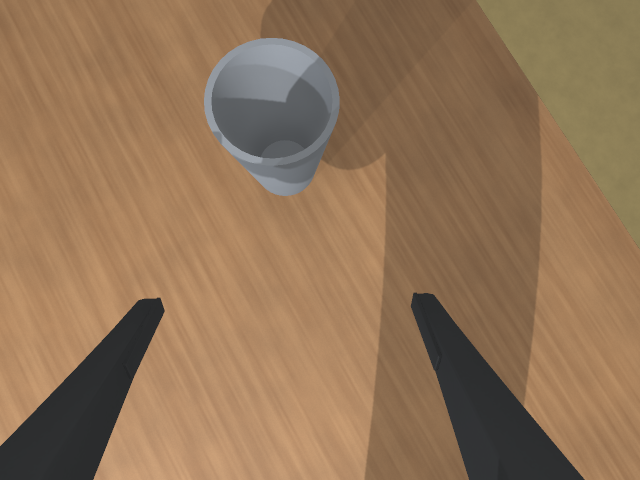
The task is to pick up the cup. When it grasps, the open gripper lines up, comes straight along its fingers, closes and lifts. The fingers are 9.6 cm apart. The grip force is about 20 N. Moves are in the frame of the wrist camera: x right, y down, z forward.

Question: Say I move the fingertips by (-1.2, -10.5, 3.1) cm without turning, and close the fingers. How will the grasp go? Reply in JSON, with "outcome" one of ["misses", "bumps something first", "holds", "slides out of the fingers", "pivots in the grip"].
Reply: {"outcome": "holds"}
